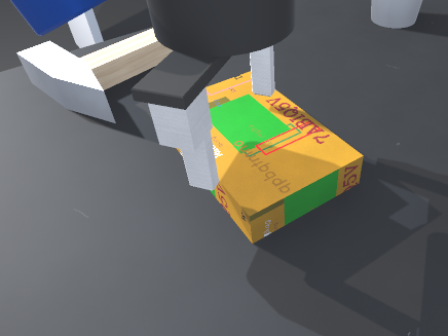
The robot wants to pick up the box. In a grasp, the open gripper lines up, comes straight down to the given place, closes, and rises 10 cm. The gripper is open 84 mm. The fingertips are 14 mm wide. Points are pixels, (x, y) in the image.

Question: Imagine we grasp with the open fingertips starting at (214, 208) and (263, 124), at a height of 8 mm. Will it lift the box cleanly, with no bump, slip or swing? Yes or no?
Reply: No
